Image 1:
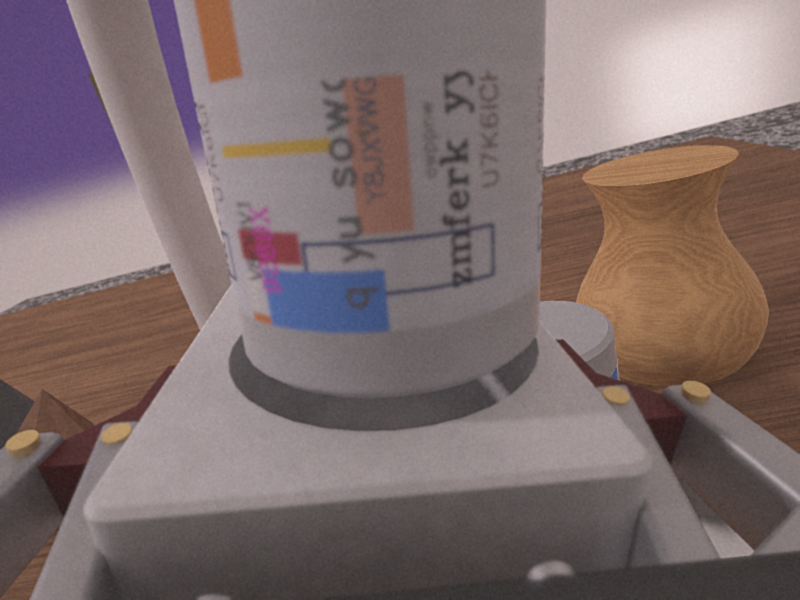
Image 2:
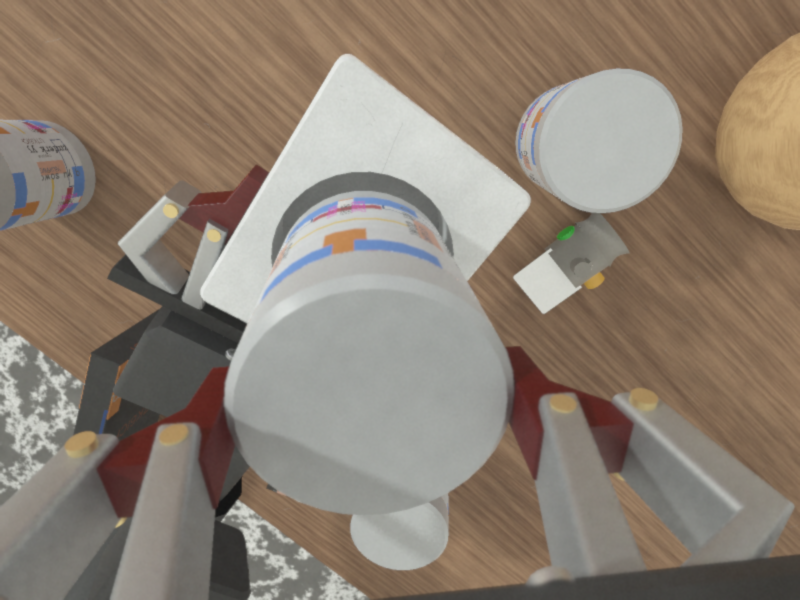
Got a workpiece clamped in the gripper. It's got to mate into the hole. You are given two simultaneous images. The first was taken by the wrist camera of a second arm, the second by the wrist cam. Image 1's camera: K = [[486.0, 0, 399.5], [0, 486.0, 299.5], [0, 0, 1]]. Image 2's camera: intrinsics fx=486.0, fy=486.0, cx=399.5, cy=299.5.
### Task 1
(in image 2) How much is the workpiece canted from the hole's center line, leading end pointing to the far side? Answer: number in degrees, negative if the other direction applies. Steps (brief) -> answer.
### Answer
If it were straight, the workpiece would be seen about 25° from end-on
It's seen about 21° from end-on
Its back end leans 25 - 21 = 4° to the near side, so its leading end points to the far side
=> +4
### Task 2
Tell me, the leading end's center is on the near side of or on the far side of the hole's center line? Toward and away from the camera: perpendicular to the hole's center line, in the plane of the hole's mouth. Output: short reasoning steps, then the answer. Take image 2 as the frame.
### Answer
Image 2: leading end at [364, 273], hole at [364, 262]
Image 1: leading end at [392, 328], hole at [384, 337]
Let g be the gap along the axis, d the offset away from image 2's camera, and s the offset to the right in image 2
s ≈ 0.0 mm
In image 2 it looks 3.7 mm out along the axis: 0.4 g + 0.92 d = 3.7
In image 1 it looks 1.7 mm out along the axis: 0.89 g - 0.35 d + 0.28 s = 1.7
Solving: g = 3.0 mm, d = 2.7 mm
=> Far side
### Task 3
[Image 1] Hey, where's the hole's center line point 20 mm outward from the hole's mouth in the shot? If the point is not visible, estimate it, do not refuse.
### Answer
[379, 245]
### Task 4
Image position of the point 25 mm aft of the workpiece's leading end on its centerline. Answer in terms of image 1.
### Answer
[381, 205]
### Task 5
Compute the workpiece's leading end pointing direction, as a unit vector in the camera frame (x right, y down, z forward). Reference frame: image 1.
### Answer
[0.08, 0.94, 0.33]
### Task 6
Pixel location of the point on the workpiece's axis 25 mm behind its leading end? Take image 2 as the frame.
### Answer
[366, 303]
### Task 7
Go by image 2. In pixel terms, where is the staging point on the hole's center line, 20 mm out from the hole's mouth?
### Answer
[365, 288]
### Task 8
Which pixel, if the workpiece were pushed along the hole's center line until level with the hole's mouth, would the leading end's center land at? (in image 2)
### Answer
[364, 270]
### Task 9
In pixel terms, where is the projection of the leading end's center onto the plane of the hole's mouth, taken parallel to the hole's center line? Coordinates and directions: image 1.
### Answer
[392, 341]
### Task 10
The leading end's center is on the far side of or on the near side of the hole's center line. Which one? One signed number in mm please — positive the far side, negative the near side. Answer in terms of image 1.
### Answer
-2.2
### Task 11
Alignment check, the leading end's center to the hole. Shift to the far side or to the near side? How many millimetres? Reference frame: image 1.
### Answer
2.2 mm to the far side
